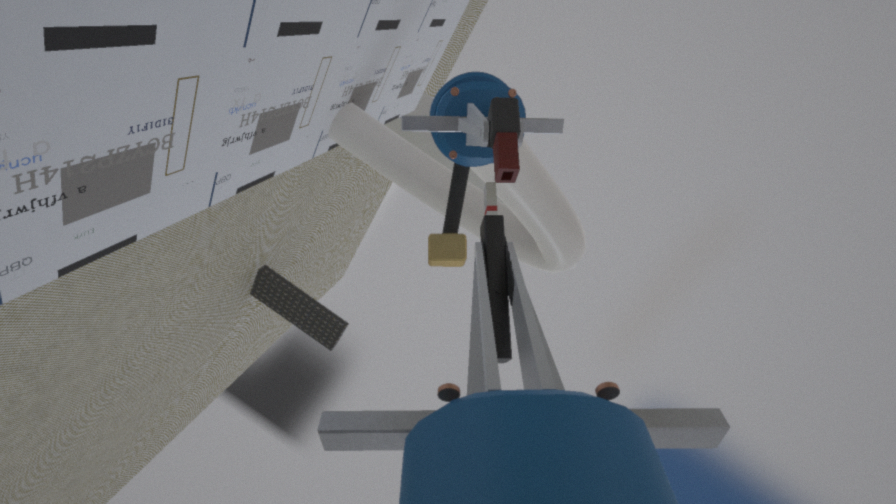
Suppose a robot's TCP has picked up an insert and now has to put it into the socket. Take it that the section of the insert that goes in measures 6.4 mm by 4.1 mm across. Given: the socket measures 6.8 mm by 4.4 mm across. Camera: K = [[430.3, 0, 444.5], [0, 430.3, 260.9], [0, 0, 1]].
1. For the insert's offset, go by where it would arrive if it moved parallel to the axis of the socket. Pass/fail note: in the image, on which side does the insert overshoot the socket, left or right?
Left

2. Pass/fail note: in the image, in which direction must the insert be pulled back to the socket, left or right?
Right

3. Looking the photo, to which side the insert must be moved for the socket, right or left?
Right
